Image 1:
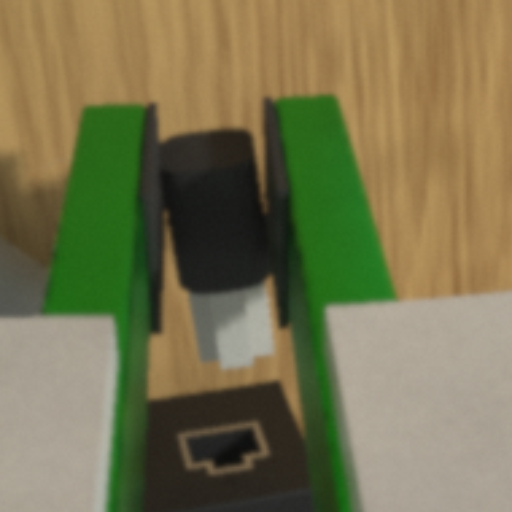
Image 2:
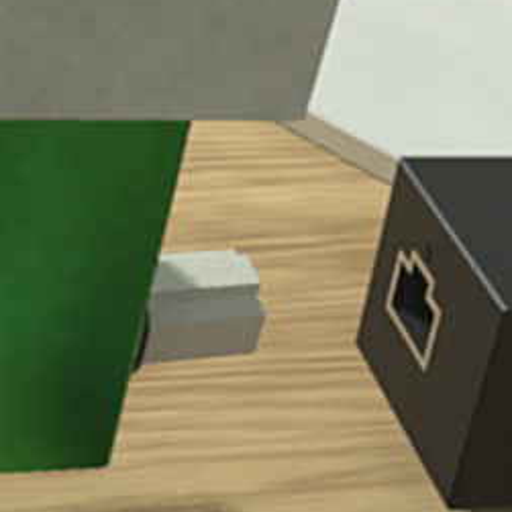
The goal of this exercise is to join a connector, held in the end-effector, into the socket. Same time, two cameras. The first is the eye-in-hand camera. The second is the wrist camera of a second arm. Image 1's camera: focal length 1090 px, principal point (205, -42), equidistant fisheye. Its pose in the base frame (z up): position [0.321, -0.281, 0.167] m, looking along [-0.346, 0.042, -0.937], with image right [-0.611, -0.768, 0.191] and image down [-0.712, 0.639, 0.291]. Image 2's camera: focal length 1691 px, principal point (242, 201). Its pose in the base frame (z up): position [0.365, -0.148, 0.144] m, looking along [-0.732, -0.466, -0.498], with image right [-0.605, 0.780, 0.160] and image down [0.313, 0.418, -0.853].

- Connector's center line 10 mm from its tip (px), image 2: (168, 307)
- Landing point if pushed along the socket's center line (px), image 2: (404, 296)
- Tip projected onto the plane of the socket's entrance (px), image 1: (239, 442)
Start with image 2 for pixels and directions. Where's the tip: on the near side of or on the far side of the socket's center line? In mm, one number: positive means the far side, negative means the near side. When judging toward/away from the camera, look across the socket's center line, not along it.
2.4
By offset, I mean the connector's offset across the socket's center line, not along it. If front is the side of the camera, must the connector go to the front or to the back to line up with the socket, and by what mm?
To the front, 2.4 mm.
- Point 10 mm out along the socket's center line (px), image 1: (221, 401)
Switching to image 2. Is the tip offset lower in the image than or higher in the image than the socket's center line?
Higher
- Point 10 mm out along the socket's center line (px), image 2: (338, 311)
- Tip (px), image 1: (236, 346)
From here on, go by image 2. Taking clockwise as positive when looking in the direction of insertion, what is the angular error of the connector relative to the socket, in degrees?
10°
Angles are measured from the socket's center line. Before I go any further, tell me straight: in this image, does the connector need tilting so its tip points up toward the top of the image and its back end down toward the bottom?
No
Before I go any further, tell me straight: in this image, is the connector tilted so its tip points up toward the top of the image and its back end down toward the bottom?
Yes
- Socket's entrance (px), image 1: (223, 445)
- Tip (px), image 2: (245, 300)
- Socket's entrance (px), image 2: (412, 309)
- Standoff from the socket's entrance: 21.1 mm
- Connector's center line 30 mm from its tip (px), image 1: (211, 187)
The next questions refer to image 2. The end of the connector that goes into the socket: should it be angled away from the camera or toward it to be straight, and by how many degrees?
Toward the camera, 4°
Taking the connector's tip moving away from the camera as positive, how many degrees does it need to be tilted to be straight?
-4°
